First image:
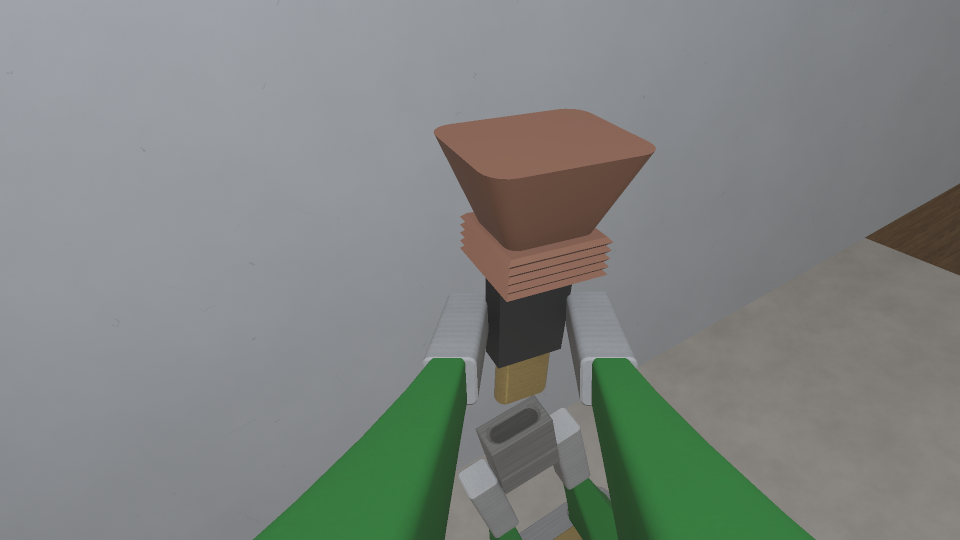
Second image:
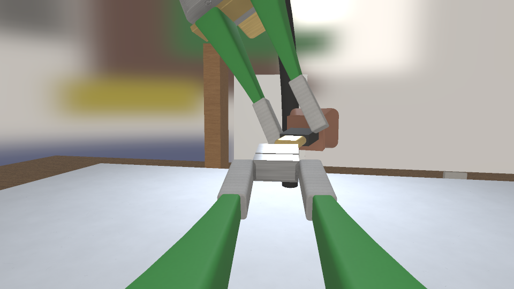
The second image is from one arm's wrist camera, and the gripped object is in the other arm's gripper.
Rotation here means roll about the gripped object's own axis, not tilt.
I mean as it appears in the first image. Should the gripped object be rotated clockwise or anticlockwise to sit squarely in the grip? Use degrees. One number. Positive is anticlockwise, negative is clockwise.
-29
